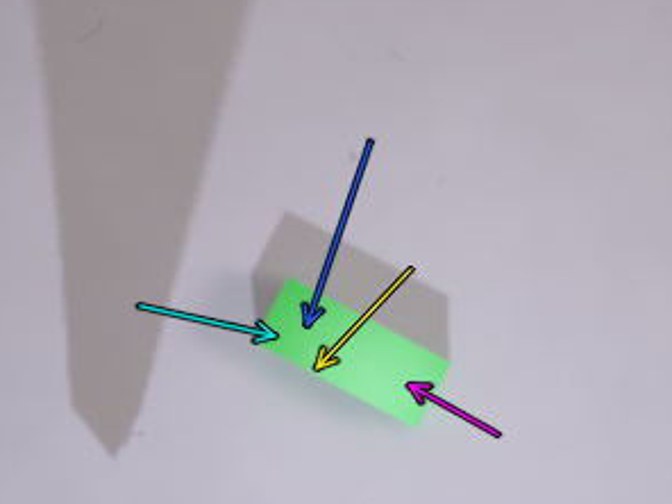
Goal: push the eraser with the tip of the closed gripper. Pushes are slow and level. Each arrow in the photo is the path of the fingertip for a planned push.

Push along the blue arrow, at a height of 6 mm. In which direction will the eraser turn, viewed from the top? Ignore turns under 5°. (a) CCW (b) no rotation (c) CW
a
